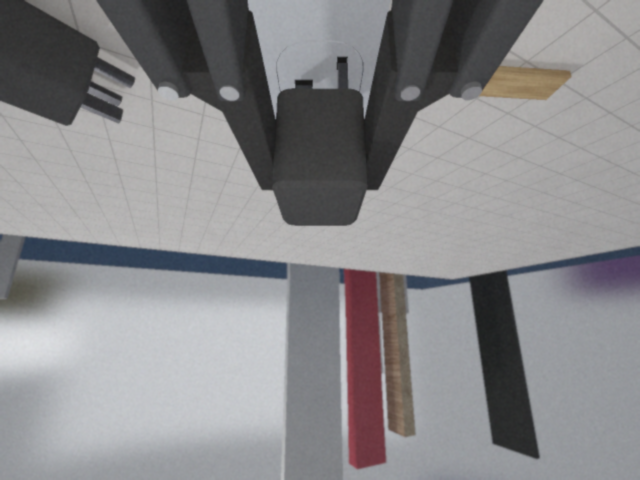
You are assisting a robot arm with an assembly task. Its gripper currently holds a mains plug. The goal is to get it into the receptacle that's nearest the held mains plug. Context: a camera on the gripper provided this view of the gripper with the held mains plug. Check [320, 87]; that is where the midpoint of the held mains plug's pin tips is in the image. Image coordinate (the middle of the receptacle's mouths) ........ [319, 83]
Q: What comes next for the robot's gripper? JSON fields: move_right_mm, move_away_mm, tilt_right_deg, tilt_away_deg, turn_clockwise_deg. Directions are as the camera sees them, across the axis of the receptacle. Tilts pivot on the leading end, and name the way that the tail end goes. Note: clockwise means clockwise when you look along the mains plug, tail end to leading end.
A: {"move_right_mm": -0.2, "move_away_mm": 0.0, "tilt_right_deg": 0, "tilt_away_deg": 0, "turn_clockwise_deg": 0}

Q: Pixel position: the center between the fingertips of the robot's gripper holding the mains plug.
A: [319, 170]

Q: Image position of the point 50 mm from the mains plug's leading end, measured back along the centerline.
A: [319, 185]

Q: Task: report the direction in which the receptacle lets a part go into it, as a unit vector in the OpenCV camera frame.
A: [0.00, -0.96, 0.29]

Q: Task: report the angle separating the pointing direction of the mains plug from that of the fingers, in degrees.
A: 89.9°

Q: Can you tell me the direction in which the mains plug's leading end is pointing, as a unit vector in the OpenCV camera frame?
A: [0.00, -0.96, 0.29]

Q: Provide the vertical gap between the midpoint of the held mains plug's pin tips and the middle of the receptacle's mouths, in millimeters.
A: 2.5 mm

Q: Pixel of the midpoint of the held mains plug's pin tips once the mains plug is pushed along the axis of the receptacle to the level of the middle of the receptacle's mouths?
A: [320, 83]

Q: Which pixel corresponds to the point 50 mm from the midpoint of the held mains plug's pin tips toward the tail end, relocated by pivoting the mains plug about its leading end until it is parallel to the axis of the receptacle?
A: [320, 185]
